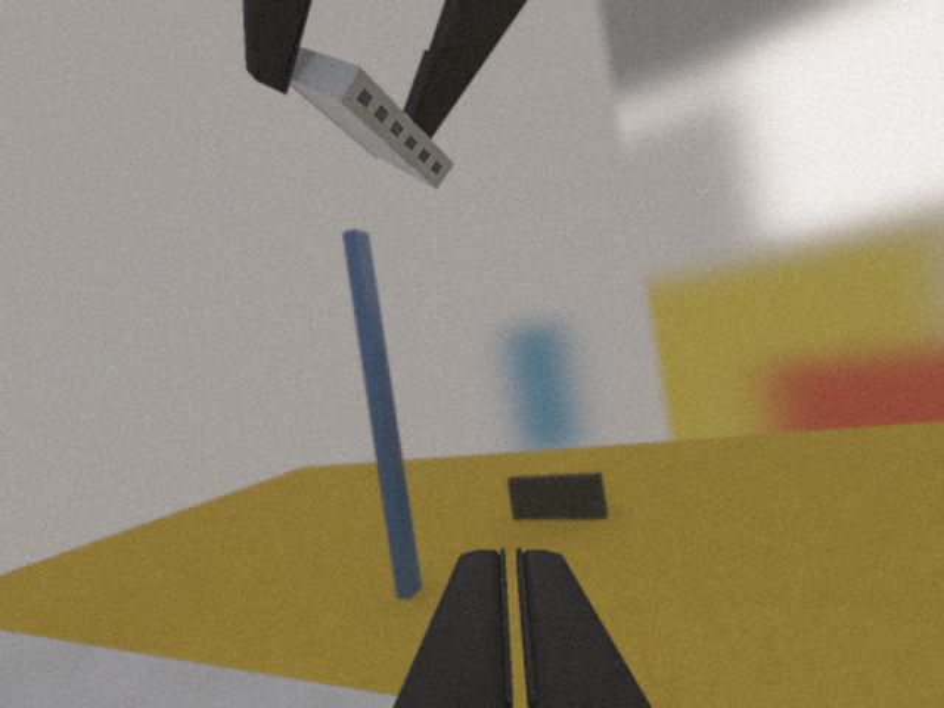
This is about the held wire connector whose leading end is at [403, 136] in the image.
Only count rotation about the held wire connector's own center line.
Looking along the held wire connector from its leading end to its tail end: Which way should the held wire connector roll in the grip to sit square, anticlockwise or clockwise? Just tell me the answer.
anticlockwise
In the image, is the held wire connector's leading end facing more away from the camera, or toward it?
toward
